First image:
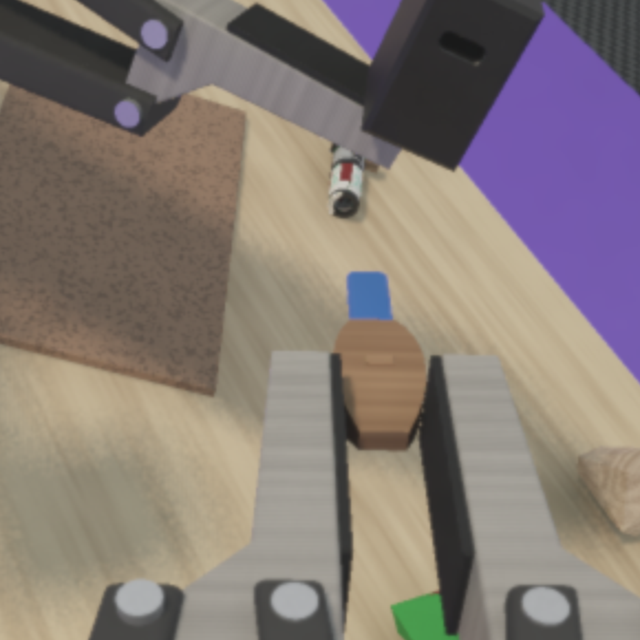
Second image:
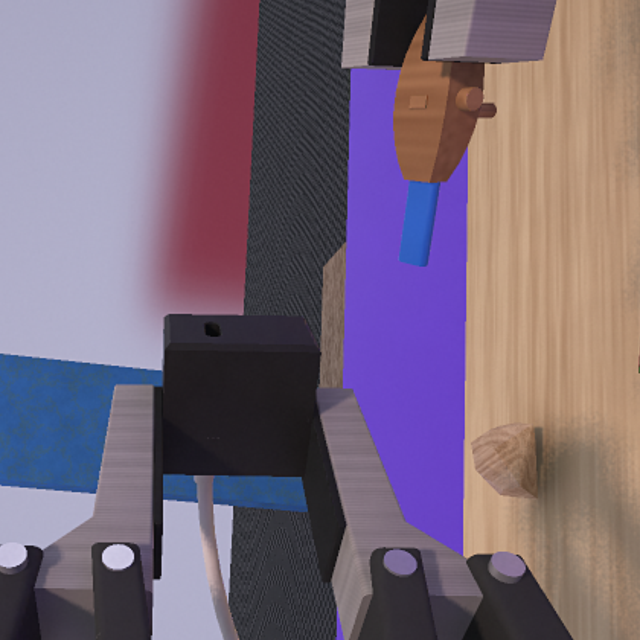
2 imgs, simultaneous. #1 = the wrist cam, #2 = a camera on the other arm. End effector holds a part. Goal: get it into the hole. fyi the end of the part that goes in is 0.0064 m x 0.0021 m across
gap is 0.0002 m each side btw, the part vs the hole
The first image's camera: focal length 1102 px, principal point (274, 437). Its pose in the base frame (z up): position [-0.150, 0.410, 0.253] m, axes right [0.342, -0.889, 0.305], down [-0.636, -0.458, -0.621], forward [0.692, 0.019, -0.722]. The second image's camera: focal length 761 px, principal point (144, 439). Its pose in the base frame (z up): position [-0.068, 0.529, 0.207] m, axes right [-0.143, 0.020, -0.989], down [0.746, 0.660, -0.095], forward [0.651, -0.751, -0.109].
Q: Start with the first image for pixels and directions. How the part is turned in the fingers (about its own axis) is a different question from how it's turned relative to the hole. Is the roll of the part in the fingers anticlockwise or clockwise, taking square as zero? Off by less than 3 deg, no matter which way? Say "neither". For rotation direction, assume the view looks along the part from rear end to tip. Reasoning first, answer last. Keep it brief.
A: Across its tip, its midline runs from (346, 276) to (387, 277)
Square in the fingers, that would run from (346, 276) to (387, 277)
So it's rolled about 0°
Final answer: neither
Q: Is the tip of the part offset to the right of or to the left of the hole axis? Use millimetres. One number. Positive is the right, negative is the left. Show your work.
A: Tip at (366, 277), hole at (462, 48)
Gap along the axis ≈ 11.9 mm
Pushed straight in, it lands at (370, 238)
Its miss has a component of 86.4 px to the left
Scale that way ≈ 6.58 px/mm
Offset = 86.4 / 6.58 = 13.1 mm
Final answer: -13.1
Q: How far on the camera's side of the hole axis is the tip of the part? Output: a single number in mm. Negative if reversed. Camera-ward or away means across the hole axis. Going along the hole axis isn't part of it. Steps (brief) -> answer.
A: The first image: tip at (366, 277), hole at (462, 48)
The second image: tip at (412, 263), hole at (212, 329)
Let g be the gap along the axis, d the offset away from the first image's camera, and s the offset to the right in the first image
s ≈ -13.1 mm
In the first image it looks 31.6 mm out along the axis: 0.35 g + 0.93 d + 0.1 s = 31.6
In the second image it looks 12.7 mm out along the axis: 0.94 g + 0.18 d + 0.31 s = 12.7
Solving: g = 11.9 mm, d = 30.9 mm
Final answer: -30.9
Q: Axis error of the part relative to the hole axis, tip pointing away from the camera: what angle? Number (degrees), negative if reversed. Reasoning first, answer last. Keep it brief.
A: If it were straight, the part would be seen about 31° from end-on
It's seen about 34° from end-on
Its rear end leans 34 - 31 = 3° further from the camera, so its tip points nearer to the camera
Final answer: -3
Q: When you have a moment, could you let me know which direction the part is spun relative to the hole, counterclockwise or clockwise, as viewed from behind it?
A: Counterclockwise
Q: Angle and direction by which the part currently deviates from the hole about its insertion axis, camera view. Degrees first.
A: 21° counterclockwise
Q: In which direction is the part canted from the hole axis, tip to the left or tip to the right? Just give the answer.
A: left
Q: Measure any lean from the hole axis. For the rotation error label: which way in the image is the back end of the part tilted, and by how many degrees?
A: Right, 6°
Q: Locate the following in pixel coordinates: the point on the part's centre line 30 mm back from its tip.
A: (379, 402)
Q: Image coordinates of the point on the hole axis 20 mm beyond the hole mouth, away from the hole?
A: (465, 104)
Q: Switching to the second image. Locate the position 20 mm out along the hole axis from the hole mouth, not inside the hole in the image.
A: (219, 214)
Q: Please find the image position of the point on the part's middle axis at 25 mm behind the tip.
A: (436, 103)
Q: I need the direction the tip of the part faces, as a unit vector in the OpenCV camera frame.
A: [-0.01, 0.92, 0.39]
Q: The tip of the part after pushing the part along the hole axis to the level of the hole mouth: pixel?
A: (400, 329)
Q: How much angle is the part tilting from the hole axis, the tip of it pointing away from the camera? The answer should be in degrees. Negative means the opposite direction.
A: -6
